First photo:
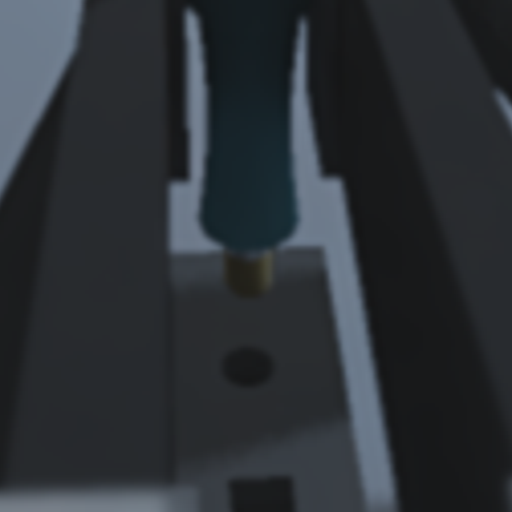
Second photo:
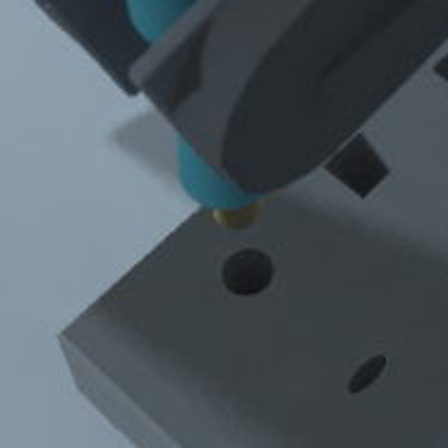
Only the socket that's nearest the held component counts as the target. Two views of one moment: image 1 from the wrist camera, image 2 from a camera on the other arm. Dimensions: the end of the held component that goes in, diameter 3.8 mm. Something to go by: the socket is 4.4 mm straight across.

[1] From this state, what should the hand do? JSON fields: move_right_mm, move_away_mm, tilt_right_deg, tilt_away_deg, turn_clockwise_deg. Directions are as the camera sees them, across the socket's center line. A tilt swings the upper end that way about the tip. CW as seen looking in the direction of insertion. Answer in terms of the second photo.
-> {"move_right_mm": -0.1, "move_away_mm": -0.1, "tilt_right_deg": 0, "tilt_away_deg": 0, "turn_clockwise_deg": 0}

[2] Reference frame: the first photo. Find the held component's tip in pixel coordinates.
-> (248, 285)

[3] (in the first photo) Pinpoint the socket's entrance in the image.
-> (247, 366)

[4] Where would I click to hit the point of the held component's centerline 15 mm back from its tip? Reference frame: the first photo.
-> (248, 138)

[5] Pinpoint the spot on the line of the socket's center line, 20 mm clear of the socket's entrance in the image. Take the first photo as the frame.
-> (248, 181)

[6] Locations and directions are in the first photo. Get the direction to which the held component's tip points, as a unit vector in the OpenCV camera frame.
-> [0.01, 0.79, 0.61]

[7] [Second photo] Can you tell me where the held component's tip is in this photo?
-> (238, 213)

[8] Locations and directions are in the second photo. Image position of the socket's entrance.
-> (247, 272)

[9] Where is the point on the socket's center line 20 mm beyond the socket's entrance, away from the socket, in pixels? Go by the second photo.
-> (223, 141)

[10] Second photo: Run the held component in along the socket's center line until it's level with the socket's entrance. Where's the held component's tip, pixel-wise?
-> (249, 270)

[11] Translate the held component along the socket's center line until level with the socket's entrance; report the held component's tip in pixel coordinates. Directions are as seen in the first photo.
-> (248, 368)

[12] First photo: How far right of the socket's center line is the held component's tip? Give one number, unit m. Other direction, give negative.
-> 0.0000
